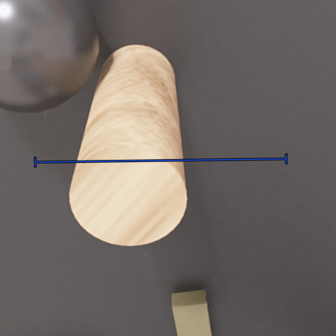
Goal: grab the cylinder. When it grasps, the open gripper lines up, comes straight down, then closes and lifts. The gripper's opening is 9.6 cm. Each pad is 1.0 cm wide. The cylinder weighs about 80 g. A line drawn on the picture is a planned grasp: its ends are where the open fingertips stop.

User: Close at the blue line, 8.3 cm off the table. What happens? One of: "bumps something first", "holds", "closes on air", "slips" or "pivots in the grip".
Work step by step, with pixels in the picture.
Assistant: Open fingertips: (35, 162) and (286, 158)
Way in: clear.
The fingers overlap it by 2.6 cm from their tips.
Width at the pads: 4.2 cm
Once gripped, the pads press on it head-on.
Weight: about 80 g
Center of mass: (133, 128), 0.0 cm horizontally from the middle of where it's gripped
The pads can hold that.
Answer: holds
